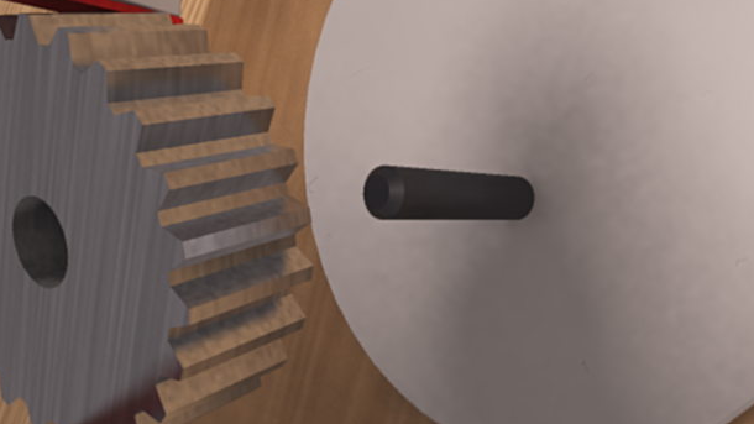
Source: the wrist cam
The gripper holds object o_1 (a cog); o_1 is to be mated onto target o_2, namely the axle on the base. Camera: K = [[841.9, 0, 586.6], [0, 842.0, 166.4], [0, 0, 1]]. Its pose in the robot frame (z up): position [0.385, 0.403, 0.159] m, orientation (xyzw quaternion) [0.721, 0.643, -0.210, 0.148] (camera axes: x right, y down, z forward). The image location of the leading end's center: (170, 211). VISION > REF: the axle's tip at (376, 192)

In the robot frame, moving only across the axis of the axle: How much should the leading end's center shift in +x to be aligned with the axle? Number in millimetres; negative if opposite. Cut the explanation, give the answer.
-3.6

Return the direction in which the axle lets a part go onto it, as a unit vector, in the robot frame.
[0.00, 0.00, -1.00]

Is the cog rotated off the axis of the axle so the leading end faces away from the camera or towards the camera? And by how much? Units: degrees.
away, 0.5 degrees

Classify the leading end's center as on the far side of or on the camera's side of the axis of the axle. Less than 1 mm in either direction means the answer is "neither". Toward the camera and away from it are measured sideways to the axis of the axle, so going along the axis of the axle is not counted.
neither

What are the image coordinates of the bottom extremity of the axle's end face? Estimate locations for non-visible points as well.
(375, 209)

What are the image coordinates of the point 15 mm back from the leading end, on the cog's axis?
(47, 240)

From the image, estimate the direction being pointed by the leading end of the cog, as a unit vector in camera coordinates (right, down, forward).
[0.48, -0.17, 0.86]

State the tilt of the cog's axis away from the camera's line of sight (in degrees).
56.6 degrees

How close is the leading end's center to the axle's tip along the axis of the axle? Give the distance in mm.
36.7 mm

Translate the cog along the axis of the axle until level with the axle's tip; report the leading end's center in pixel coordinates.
(378, 214)
